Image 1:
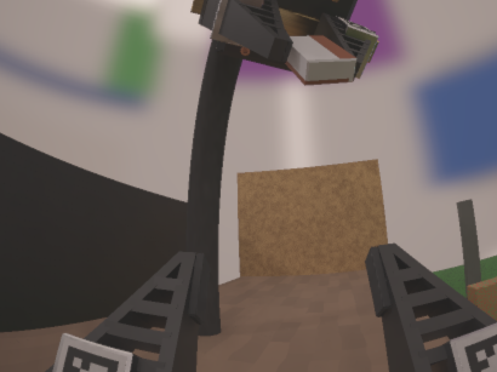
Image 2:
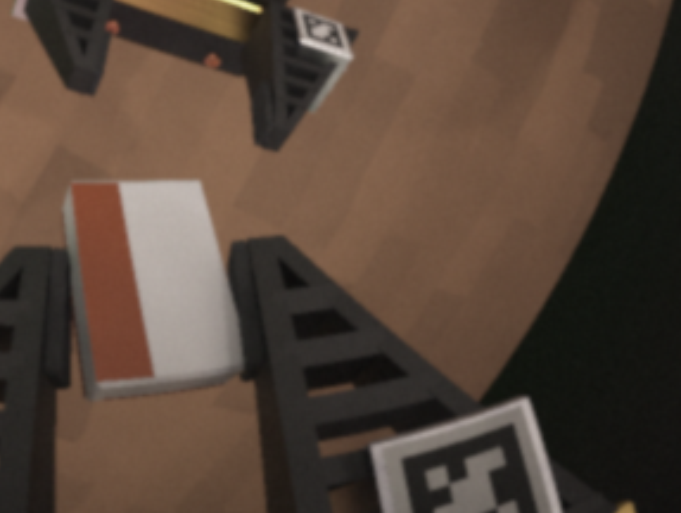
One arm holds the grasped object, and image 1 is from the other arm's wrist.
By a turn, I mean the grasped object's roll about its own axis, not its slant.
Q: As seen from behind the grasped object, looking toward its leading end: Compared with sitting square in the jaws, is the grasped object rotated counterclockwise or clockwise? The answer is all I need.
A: clockwise
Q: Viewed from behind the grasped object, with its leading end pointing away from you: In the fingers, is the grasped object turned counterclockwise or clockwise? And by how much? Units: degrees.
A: clockwise, 15°
